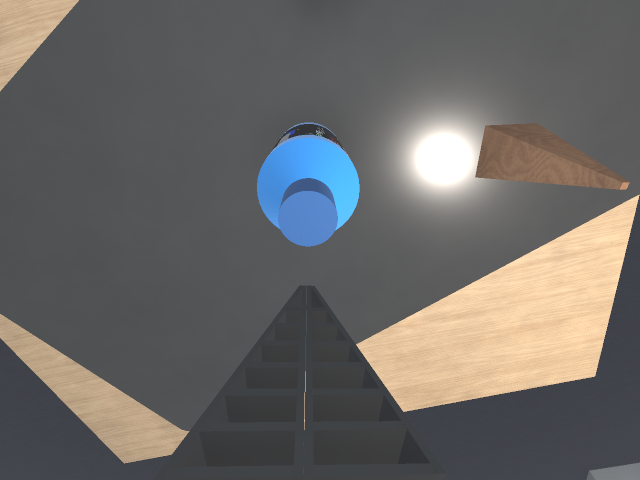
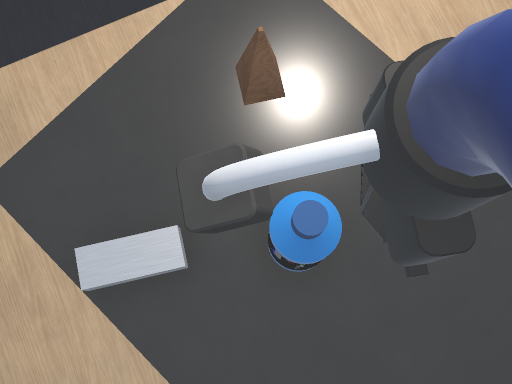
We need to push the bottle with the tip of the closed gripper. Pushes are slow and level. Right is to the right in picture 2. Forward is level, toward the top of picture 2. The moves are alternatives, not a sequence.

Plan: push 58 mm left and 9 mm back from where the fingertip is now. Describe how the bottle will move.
It starts to tip over.

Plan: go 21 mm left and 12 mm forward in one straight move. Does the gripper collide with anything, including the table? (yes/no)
no

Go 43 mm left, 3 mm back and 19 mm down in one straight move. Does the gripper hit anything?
Yes.

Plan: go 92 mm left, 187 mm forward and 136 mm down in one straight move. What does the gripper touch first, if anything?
The pyramid
